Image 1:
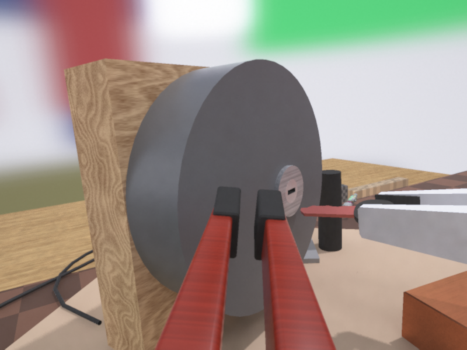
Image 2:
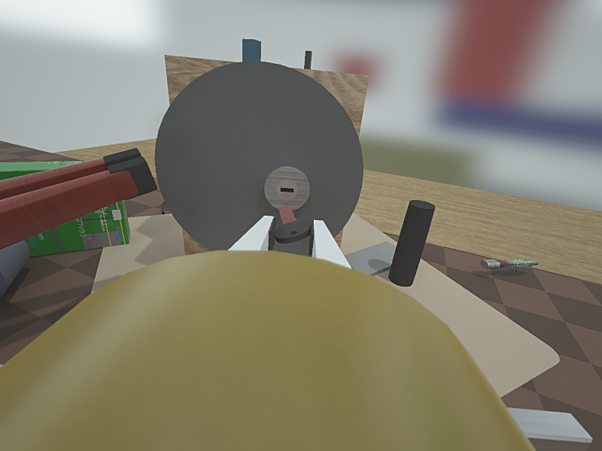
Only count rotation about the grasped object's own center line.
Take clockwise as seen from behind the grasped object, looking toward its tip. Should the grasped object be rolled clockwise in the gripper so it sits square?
Yes

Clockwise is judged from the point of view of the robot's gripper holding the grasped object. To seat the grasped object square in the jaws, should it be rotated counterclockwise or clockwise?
Clockwise

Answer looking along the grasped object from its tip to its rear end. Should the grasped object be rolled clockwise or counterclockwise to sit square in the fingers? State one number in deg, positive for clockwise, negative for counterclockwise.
-18
